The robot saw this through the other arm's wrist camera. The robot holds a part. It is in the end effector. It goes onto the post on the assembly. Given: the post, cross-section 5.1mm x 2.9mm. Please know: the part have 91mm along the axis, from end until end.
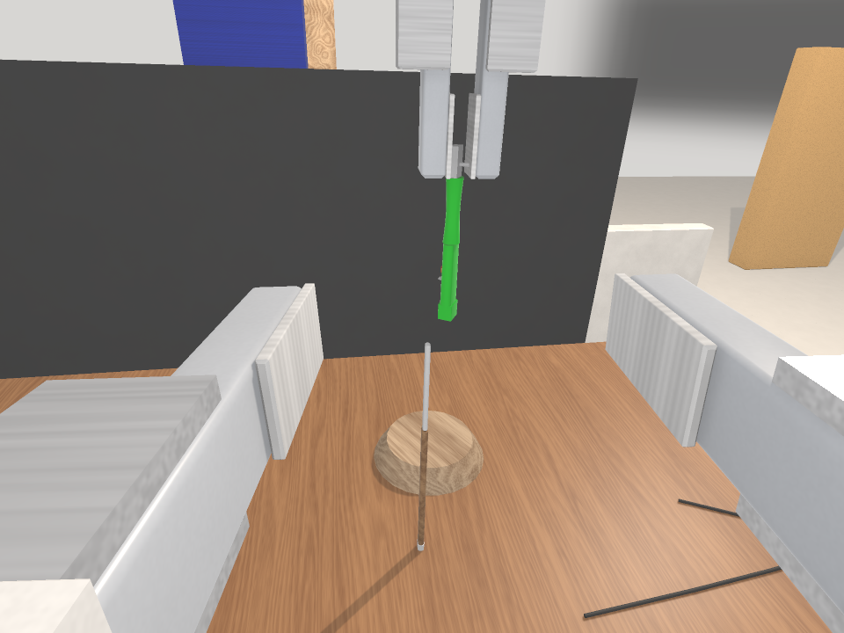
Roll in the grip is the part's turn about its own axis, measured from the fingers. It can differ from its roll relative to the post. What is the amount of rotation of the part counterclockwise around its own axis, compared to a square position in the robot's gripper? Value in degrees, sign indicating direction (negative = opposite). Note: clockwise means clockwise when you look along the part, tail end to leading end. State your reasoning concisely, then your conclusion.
Across its leading end, its midline runs from (440, 315) to (453, 318)
Square in the fingers, that would run from (440, 316) to (454, 316)
So it's rolled about 28° clockwise
=> -28
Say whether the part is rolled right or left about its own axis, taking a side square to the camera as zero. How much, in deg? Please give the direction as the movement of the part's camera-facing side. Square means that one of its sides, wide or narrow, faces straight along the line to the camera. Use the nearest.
18 degrees left
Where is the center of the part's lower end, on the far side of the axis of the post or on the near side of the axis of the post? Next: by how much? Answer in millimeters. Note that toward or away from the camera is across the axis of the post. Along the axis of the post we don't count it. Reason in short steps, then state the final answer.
Leading end at (447, 316), post at (427, 344)
Gap along the axis ≈ 9.0 mm
Pushed straight on, it lands at (446, 330)
Its miss has a component of 14.1 px to the far side
Scale that way ≈ 0.88 px/mm
Offset = 14.1 / 0.88 = 16.0 mm
=> 16.0 mm to the far side
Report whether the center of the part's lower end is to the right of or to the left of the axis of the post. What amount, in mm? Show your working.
Leading end at (447, 316), post at (427, 344)
Gap along the axis ≈ 9.0 mm
Pushed straight on, it lands at (446, 330)
Its miss has a component of 17.9 px right
Scale that way ≈ 1.82 px/mm
Offset = 17.9 / 1.82 = 9.8 mm
=> 9.8 mm right
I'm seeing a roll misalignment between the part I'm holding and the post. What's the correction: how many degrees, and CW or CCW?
28° CCW
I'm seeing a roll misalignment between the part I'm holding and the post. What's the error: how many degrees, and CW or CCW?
28° CW
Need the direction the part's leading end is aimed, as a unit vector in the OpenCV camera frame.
[-0.03, 0.89, 0.45]
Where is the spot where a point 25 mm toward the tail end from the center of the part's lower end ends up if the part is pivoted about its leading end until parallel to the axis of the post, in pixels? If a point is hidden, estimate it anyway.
(449, 274)
